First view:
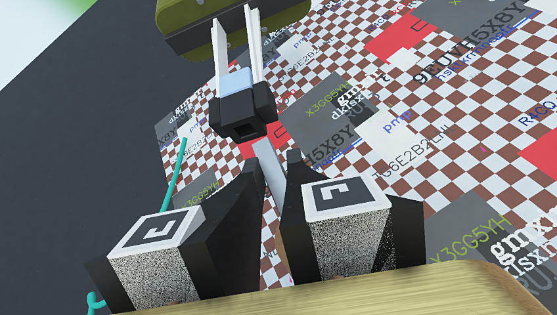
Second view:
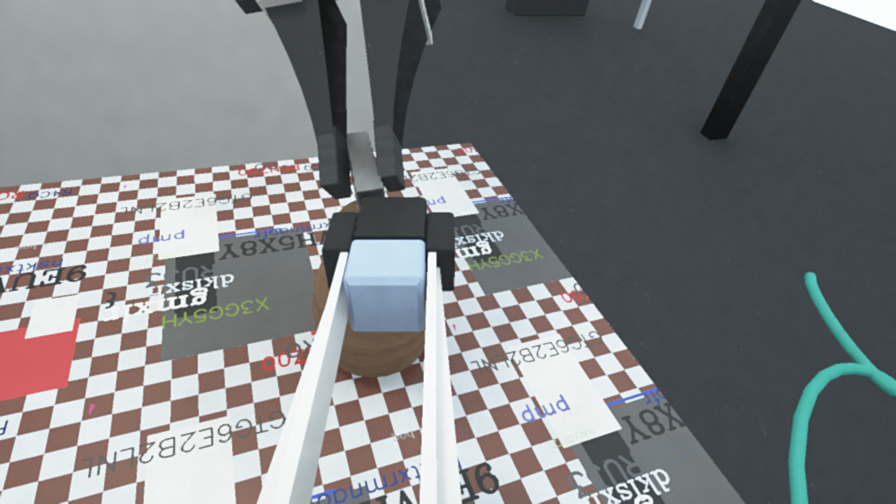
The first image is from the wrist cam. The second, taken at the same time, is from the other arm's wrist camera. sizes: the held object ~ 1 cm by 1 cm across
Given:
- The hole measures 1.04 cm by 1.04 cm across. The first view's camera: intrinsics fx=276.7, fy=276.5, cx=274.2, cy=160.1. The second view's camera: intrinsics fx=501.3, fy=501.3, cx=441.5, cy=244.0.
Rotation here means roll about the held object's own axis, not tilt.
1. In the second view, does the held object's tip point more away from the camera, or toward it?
toward
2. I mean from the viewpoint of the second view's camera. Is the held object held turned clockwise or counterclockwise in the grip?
clockwise
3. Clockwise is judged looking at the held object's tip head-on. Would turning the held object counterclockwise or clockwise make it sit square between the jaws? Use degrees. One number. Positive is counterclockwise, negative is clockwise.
8.6
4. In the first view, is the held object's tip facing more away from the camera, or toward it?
away
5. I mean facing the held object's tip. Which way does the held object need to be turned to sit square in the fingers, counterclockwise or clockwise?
counterclockwise
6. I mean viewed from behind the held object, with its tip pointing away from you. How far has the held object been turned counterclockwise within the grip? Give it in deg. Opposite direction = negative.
8.6
